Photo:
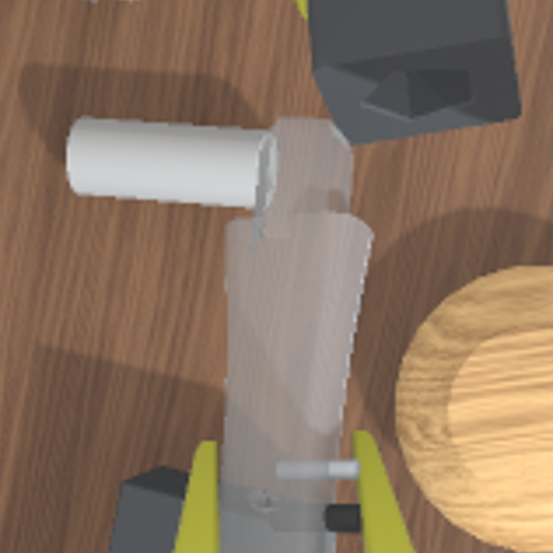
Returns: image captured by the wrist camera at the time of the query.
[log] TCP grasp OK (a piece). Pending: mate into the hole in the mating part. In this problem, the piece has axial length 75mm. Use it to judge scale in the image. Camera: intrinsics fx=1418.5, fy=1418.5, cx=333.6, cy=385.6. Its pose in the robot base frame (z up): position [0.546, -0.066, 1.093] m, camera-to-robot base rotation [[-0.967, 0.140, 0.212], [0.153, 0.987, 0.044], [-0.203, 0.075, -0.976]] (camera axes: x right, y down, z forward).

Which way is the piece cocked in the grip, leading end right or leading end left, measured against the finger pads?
Right

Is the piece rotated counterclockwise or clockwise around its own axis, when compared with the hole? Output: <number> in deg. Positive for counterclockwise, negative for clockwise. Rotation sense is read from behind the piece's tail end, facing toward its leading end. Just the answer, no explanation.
10

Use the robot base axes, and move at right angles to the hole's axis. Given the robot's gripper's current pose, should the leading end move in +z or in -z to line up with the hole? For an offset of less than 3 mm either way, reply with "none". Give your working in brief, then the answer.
Move right ≈ 15.3 mm, along [-0.98, 0.06, -0.17]
Move away from the camera ≈ -1.6 mm, along [0.18, 0.30, -0.94]
z: 15.3 × -0.17 + -1.6 × -0.94 = -1.1 mm
=> none

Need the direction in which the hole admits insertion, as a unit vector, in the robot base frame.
[0.00, -0.95, -0.31]

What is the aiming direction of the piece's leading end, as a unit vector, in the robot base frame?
[-0.15, -0.93, -0.33]

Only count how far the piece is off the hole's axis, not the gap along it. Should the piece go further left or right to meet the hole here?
right

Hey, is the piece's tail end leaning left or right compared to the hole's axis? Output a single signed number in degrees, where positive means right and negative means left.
-9

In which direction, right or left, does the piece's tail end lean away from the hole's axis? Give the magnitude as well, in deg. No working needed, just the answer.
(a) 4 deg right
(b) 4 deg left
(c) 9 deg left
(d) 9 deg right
c

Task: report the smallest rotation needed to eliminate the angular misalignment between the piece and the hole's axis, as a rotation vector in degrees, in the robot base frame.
[-2, -3, 8]

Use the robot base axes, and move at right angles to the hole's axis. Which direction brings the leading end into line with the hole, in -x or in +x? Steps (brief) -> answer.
Move right ≈ 15.3 mm, along [-0.98, 0.06, -0.17]
Move away from the camera ≈ -1.6 mm, along [0.18, 0.30, -0.94]
x: 15.3 × -0.98 + -1.6 × 0.18 = -15.3 mm
=> -x

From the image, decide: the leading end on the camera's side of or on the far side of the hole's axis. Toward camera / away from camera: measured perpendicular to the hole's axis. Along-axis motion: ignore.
Far side

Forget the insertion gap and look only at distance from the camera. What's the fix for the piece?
Move it toward the camera.

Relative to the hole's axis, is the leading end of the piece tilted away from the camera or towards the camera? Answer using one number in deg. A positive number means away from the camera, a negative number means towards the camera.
0

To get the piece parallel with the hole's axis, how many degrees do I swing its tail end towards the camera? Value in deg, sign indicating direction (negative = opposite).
0
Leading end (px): x=306, y=132
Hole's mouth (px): x=421, y=95
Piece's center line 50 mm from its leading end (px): x=275, y=512
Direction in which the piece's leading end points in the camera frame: [0.07, -0.97, 0.25]
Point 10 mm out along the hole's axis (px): x=429, y=166
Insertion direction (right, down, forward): [-0.08, -0.96, 0.26]
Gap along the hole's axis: 2.8 mm
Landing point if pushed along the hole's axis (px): x=304, y=112
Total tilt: 9 deg
